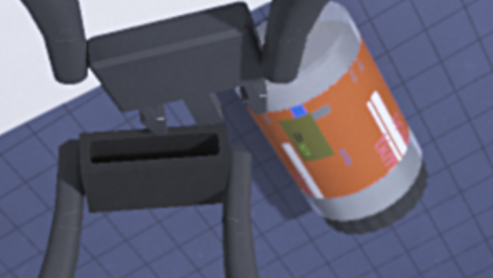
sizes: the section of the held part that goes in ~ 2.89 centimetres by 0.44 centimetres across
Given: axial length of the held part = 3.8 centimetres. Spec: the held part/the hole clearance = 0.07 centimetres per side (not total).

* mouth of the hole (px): (154, 148)
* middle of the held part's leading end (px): (209, 115)
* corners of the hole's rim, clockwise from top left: (88, 140), (218, 132), (220, 155), (89, 164)
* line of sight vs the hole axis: 22°
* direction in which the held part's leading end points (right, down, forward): [0.26, 0.32, 0.91]
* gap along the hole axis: 7.0 mm
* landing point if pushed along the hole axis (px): (208, 128)
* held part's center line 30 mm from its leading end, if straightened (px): (218, 53)
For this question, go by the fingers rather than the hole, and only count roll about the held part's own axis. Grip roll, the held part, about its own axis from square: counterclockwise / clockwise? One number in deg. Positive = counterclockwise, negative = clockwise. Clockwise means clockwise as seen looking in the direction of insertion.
6
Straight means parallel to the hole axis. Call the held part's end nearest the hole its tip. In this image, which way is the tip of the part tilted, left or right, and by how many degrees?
Right, 16 degrees
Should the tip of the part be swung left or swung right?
It should be swung left.
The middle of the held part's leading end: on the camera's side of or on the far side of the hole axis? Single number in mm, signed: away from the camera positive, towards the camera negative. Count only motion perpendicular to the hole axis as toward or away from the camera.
5.9
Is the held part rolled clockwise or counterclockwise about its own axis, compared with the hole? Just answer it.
counterclockwise
